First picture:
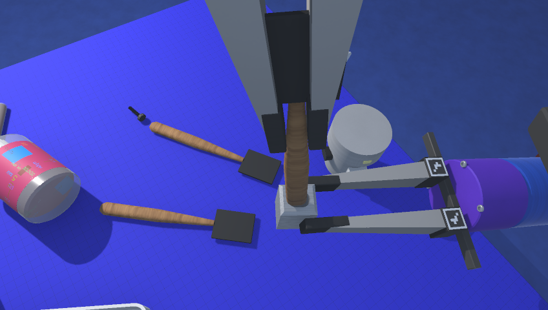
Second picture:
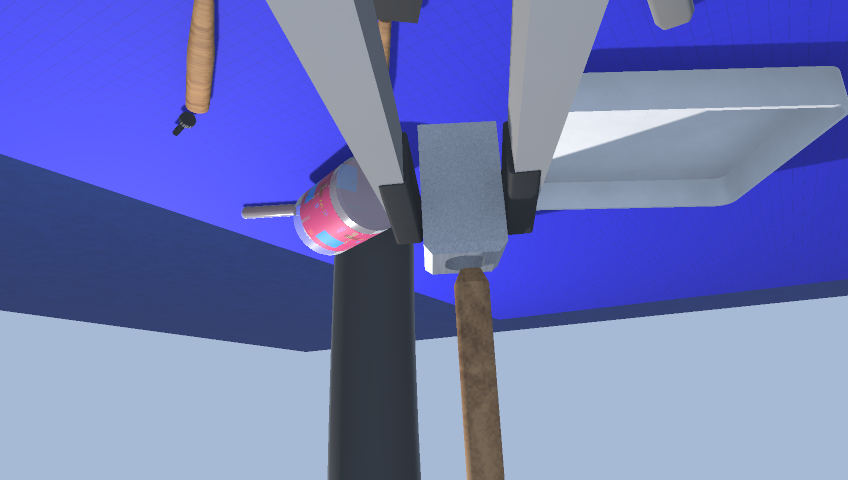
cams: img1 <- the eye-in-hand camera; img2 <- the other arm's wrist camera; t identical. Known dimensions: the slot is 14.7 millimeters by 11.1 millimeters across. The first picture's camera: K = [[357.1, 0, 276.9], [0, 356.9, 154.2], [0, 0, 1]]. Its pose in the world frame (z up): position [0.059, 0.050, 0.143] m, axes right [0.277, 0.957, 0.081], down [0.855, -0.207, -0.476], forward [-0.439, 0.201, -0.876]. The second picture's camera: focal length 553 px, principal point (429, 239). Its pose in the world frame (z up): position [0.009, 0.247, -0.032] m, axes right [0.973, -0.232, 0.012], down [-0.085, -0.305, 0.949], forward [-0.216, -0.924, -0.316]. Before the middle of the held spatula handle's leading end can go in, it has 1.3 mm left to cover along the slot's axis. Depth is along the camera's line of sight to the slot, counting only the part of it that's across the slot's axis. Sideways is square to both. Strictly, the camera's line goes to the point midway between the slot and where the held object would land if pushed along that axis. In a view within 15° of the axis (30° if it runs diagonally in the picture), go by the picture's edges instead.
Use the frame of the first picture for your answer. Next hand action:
Swing the held spatula handle's back end 7 degrees to the right and 3 degrees further from the camera, pivoting on its leading end. Shift the held spatula handle 1.1 mm to the right and 1.9 mm further from the camera. Then slide it straight in.
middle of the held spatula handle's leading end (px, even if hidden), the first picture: (296, 200)
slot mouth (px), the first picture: (298, 199)
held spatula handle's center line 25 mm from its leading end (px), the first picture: (296, 186)
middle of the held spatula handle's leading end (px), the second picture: (470, 269)
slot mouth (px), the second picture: (465, 263)
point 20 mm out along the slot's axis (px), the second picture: (471, 337)
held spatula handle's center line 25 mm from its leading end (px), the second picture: (477, 362)
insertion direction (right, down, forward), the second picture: [-0.05, -0.95, 0.32]
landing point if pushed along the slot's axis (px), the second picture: (469, 264)
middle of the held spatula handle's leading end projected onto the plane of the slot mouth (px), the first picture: (296, 201)
